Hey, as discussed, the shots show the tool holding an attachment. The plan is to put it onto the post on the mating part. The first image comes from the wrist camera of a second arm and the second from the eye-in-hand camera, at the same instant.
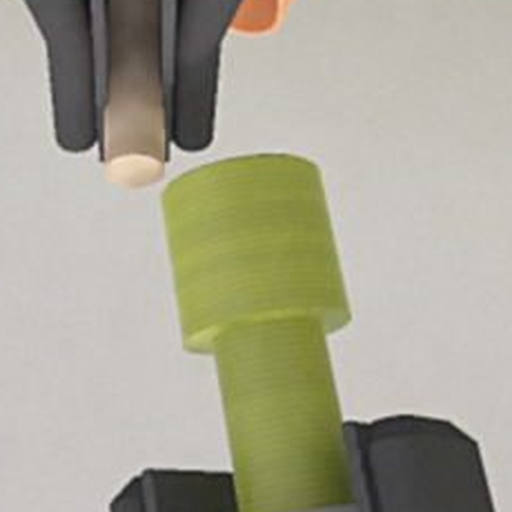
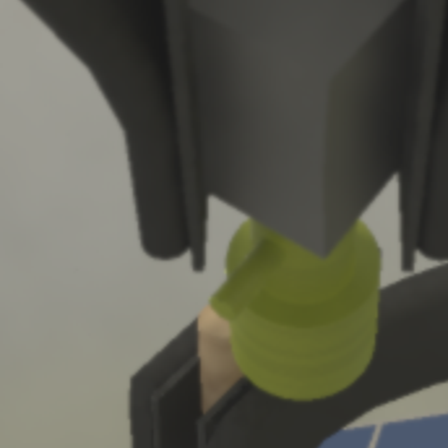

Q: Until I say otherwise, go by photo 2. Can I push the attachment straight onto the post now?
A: Not yet. Tilt the attachment's back end 14 degrees further from the camera, pivoting on its leading end. Shift the attachment 8.5 mm to the left and 5.2 mm further from the camera. Then slide it straight on.
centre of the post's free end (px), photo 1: (134, 171)
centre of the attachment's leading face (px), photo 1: (239, 183)
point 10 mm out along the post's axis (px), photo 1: (135, 264)
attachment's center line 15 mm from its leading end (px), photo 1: (268, 339)
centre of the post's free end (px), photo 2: (224, 318)
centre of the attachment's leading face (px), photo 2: (303, 337)
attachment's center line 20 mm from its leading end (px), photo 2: (303, 228)
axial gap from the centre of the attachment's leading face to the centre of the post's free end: 2.0 mm
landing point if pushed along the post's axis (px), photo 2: (302, 350)
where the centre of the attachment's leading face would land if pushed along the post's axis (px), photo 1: (238, 166)
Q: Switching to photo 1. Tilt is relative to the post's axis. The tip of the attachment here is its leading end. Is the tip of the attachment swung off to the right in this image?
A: No.
